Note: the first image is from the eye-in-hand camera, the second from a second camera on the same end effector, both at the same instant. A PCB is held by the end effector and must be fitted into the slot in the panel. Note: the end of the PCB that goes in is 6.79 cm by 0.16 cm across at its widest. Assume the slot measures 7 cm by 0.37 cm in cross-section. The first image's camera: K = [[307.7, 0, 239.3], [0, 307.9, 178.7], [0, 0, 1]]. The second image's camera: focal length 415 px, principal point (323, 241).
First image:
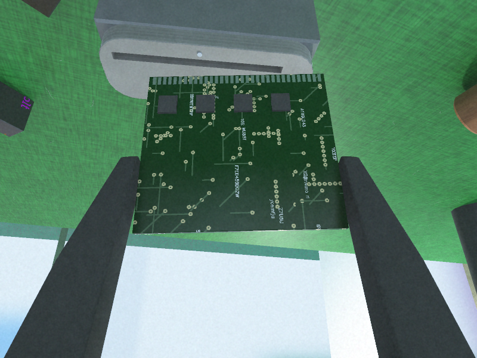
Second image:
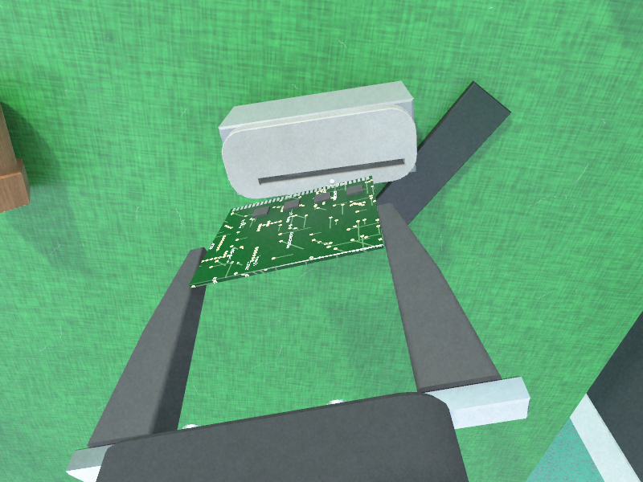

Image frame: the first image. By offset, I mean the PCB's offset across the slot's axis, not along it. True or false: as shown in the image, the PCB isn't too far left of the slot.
True
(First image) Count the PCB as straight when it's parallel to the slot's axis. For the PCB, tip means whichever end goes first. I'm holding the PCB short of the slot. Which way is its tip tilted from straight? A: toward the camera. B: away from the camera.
A
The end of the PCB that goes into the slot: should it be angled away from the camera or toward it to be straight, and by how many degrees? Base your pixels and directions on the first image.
Away from the camera, 2.9°
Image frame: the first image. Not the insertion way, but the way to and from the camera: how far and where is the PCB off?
4.0 mm too close to the camera
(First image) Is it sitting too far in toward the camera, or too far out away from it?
Too far in toward the camera
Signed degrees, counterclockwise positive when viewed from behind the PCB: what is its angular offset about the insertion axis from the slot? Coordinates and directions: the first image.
+6.8
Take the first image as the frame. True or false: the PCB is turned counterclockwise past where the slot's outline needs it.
True
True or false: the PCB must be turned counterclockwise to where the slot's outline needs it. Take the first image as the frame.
False
